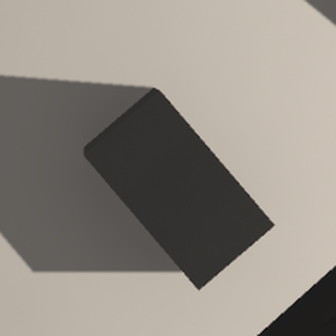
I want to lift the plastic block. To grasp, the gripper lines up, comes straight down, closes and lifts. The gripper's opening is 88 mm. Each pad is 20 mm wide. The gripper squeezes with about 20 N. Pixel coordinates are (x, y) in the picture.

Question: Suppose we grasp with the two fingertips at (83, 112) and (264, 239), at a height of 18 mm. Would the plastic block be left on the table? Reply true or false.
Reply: false
